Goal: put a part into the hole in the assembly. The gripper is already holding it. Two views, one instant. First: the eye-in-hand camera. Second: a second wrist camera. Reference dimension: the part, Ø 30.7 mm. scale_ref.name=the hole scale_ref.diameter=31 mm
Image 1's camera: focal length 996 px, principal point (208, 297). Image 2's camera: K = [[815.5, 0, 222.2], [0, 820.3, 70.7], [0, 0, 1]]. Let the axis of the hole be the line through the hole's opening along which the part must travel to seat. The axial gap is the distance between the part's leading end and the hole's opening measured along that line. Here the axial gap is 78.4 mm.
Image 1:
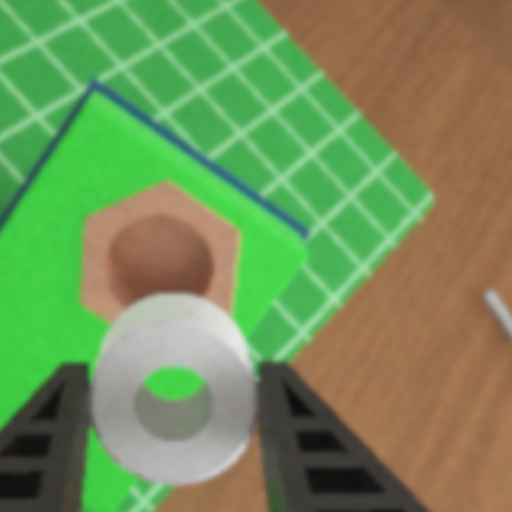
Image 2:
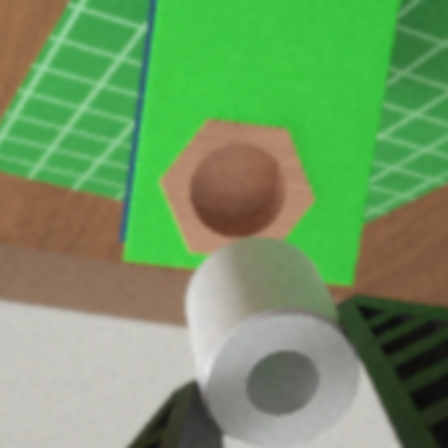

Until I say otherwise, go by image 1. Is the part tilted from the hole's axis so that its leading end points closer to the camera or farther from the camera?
Farther
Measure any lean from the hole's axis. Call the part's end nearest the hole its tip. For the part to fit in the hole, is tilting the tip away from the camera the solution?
No
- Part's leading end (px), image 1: (173, 366)
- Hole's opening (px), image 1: (159, 268)
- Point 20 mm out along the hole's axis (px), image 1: (158, 288)
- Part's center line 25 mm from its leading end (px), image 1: (173, 397)
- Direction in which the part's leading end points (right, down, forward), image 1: [-0.04, -0.16, 0.99]
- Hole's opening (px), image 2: (238, 191)
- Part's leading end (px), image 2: (255, 300)
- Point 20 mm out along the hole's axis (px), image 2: (244, 210)
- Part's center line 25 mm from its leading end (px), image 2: (277, 368)
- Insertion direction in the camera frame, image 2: [-0.07, -0.13, 0.99]
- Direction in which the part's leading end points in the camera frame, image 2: [-0.13, -0.26, 0.96]
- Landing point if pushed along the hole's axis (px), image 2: (227, 199)
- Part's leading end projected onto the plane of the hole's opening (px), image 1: (174, 265)
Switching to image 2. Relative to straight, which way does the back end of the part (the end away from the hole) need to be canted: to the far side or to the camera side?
Camera side
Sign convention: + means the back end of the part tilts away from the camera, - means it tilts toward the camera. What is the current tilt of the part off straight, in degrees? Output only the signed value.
+8
